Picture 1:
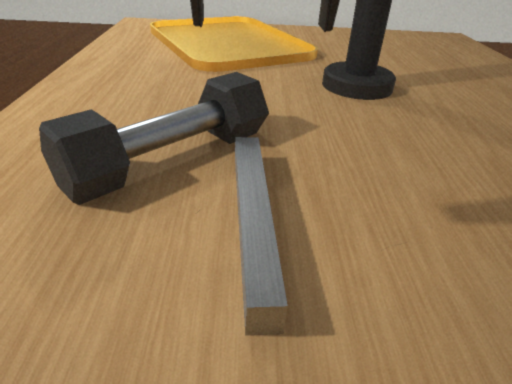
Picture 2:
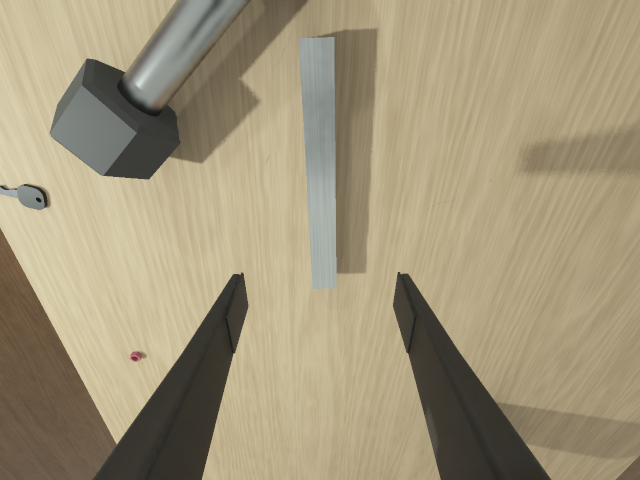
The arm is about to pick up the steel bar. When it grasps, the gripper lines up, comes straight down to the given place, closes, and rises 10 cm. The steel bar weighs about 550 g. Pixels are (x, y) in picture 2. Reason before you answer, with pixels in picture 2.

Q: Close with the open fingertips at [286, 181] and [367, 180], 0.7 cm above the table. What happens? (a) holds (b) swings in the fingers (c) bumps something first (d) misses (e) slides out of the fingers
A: Way in: clear.
The fingers overlap it by 1.5 cm from their tips.
Width at the pads: 1.9 cm
Once gripped, the pads press on it head-on.
Weight: about 550 g
Center of mass: [321, 182], 0.0 cm horizontally from the middle of where it's gripped
The pads can hold that.
Answer: a
